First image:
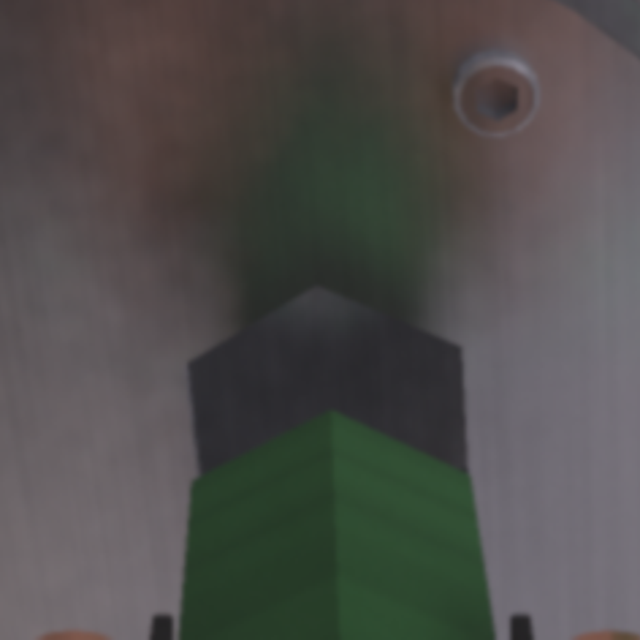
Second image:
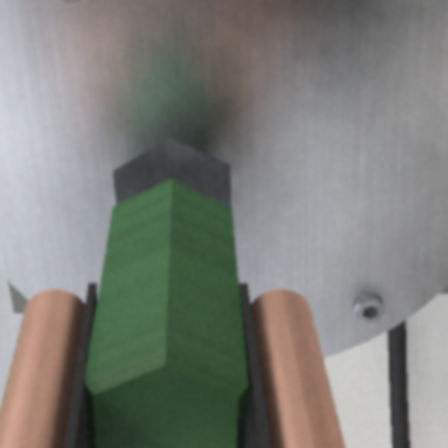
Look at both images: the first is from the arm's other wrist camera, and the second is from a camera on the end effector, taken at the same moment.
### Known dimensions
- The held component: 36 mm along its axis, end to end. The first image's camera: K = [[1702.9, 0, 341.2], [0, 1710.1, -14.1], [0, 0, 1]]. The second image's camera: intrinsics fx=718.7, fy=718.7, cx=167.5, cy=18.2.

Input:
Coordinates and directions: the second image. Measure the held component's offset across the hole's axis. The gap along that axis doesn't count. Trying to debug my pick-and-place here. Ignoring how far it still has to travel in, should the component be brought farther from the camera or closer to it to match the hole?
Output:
Farther
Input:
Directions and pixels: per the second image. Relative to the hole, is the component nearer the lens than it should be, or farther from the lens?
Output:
Nearer
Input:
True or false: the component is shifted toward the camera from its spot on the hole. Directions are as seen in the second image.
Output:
True
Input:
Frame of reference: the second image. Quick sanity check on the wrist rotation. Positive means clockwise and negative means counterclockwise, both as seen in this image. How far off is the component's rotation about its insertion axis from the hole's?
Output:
4°
